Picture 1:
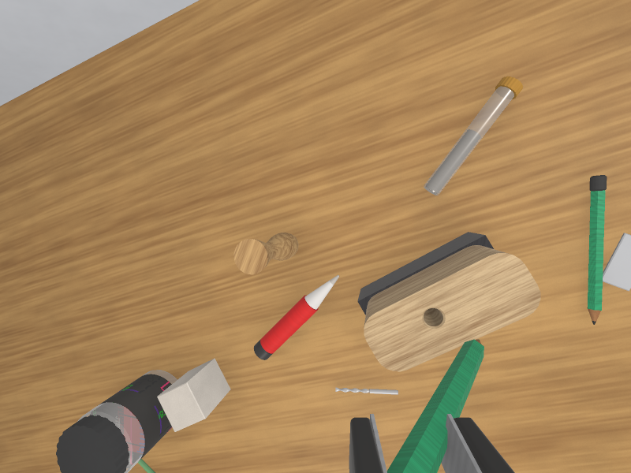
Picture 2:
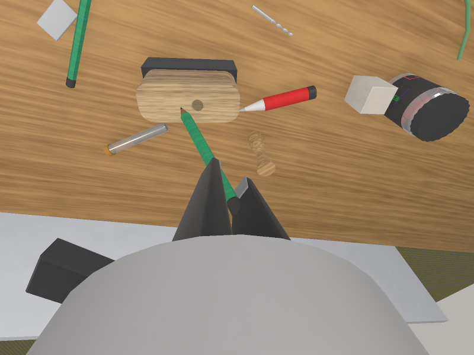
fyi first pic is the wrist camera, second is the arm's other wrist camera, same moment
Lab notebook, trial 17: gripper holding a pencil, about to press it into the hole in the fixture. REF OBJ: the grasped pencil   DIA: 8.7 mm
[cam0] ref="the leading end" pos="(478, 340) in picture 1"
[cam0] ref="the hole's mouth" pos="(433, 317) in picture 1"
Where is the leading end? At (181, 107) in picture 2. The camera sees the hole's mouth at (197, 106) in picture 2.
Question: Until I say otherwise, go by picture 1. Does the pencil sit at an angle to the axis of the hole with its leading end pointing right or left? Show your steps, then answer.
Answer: Leading end at (478, 340)
50 mm back along its center line: (453, 390)
If it were straight, that would be at (532, 407)
The difference has a component of 73.6 px left
At about 3.52 px/mm, that's 73.6 / 3.52 = 20.9 mm
Its back end leans asin(20.9 / 50) = 25° that way, so its leading end points right
So: right

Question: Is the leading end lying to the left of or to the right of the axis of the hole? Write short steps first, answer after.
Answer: Leading end at (478, 340), hole at (433, 317)
Gap along the axis ≈ 24.7 mm
Pushed straight in, it lands at (463, 321)
Its miss has a component of 30.5 px right
Scale that way ≈ 1.96 px/mm
Offset = 30.5 / 1.96 = 15.6 mm
So: right

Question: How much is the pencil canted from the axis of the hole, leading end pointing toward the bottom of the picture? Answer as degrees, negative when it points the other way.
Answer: 0

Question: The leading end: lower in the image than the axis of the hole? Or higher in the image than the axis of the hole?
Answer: lower
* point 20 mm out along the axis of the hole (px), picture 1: (440, 331)
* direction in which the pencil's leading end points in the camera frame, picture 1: [0.60, -0.05, 0.80]
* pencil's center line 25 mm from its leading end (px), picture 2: (191, 126)
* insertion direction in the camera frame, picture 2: [-0.12, -0.65, 0.75]
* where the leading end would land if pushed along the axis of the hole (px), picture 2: (182, 96)

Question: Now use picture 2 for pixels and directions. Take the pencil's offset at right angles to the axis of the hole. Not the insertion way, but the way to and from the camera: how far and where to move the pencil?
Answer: 6.7 mm farther from the camera

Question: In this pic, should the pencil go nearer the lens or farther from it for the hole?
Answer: Farther
